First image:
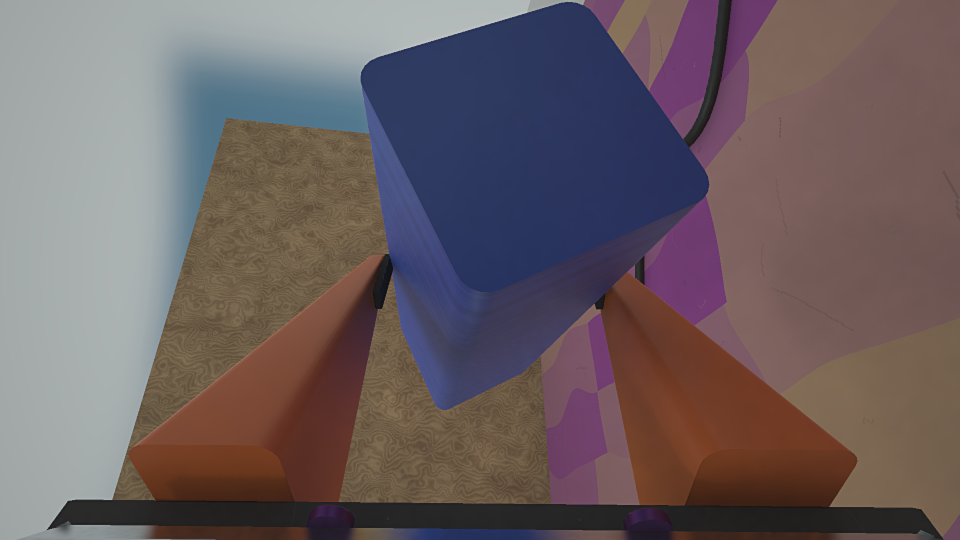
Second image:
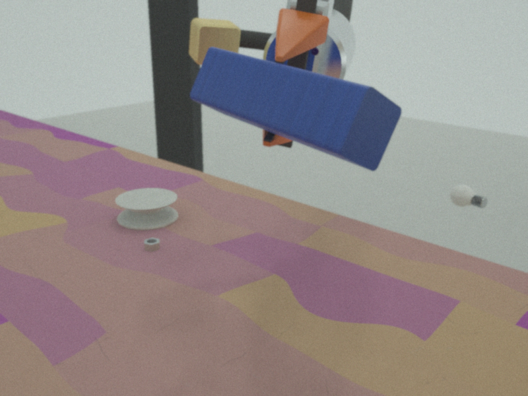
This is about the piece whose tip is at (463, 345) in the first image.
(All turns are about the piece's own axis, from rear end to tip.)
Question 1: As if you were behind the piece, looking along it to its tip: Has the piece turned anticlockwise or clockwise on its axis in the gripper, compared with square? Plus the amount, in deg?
26.8° anticlockwise

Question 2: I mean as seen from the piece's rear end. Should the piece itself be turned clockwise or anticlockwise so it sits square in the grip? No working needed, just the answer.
clockwise

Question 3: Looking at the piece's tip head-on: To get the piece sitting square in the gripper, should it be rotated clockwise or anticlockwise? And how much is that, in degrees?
26.8° anticlockwise

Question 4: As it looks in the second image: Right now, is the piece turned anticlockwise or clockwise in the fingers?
clockwise
